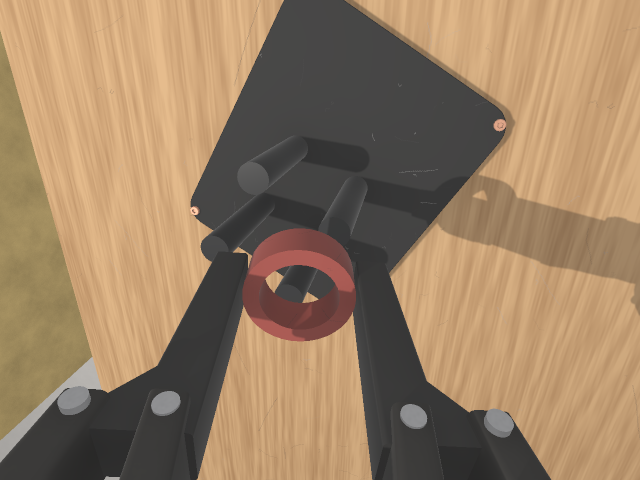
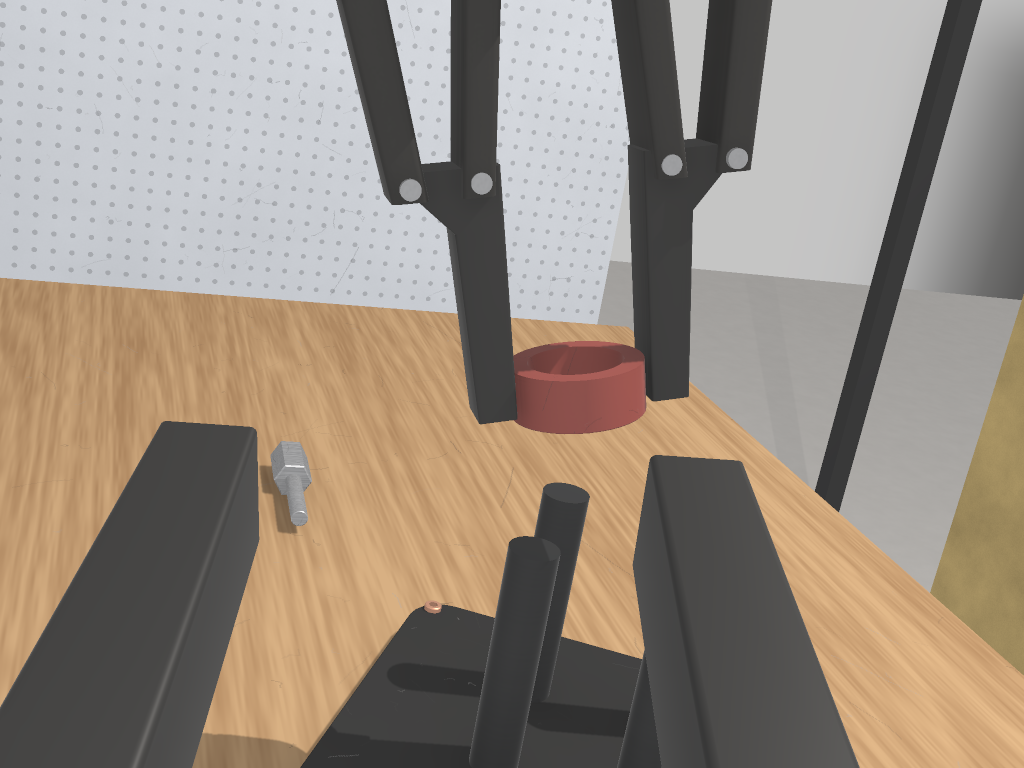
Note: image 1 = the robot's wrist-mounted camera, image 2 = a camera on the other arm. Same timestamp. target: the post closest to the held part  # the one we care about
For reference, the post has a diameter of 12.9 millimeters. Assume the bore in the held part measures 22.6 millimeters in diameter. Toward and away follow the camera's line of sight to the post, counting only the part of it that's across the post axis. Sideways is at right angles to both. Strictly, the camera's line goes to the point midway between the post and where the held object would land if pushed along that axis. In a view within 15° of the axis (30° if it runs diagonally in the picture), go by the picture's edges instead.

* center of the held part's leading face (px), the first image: [301, 273]
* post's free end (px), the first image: [334, 232]
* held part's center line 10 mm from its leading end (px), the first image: [299, 293]
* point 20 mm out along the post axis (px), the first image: [324, 254]
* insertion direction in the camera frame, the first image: [0.21, -0.40, 0.89]
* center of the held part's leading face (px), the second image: [578, 411]
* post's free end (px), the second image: [534, 548]
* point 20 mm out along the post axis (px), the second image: [549, 474]
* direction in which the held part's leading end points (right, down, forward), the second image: [0.07, 0.95, 0.31]
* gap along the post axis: 0.0370 m
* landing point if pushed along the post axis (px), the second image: [550, 551]
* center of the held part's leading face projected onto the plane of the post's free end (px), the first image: [325, 229]

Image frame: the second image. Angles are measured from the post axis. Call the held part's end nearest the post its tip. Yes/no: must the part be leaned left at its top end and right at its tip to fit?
no

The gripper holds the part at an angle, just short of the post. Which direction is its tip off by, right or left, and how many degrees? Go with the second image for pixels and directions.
Right, 13.3 degrees

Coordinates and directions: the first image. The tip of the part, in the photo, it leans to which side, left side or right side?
left

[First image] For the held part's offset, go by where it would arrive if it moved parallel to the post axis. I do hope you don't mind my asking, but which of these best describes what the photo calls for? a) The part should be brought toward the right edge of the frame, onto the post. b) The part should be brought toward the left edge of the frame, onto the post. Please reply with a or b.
a

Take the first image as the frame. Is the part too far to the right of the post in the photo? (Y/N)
N
